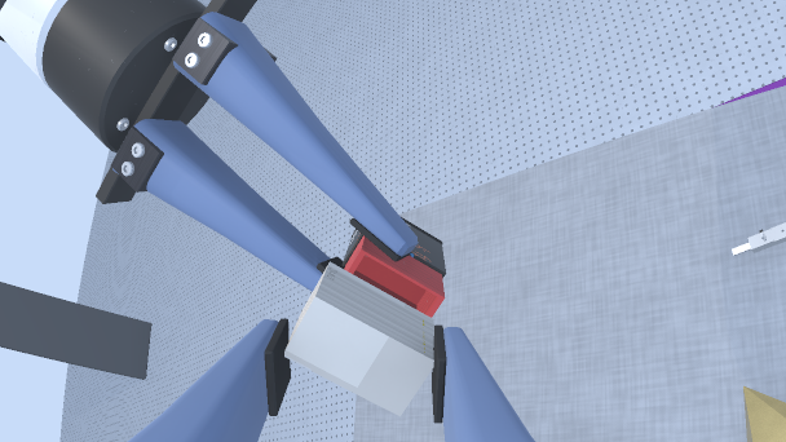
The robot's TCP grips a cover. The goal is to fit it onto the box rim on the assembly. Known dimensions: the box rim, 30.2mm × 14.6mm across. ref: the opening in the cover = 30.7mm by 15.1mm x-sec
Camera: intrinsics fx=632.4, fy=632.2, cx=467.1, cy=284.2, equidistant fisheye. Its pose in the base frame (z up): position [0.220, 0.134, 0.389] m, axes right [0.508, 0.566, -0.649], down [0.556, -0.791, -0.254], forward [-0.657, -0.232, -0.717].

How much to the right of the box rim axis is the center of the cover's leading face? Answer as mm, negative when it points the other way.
-6
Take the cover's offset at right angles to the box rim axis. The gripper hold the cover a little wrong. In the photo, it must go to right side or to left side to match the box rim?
Right side
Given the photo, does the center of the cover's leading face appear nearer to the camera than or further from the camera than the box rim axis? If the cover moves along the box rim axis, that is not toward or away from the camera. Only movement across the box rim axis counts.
Further
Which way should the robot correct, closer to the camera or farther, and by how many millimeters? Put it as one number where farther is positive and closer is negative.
-2 mm
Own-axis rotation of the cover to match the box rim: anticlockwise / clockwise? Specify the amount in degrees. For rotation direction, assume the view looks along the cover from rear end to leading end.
Clockwise, 1°
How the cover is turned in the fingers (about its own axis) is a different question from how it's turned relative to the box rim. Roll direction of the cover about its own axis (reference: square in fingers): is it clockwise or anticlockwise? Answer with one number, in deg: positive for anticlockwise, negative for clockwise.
-28
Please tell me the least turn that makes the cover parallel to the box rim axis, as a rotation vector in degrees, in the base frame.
[0, 0, 0]
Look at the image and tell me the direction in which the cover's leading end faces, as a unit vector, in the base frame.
[-0.84, 0.00, -0.54]
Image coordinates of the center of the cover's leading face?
[366, 316]
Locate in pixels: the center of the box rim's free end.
[391, 293]
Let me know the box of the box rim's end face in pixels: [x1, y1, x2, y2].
[337, 249, 445, 334]
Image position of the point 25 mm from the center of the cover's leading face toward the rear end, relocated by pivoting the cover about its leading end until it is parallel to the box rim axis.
[359, 354]
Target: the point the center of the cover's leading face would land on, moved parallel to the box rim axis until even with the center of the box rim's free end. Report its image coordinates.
[370, 294]
